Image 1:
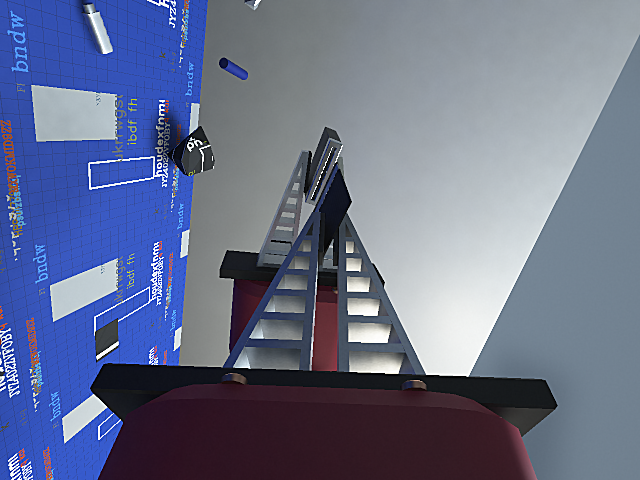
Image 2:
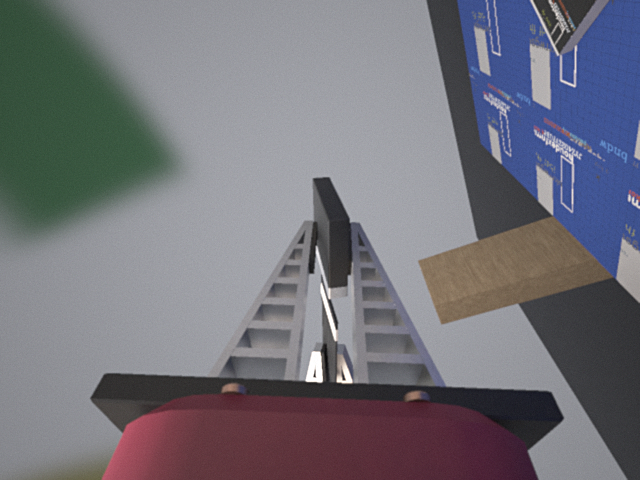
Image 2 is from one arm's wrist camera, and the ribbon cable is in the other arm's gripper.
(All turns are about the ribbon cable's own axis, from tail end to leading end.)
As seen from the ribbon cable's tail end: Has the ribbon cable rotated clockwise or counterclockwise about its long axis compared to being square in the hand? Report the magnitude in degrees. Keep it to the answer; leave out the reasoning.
clockwise, 22°
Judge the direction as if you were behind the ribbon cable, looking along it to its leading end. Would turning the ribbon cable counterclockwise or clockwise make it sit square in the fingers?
counterclockwise
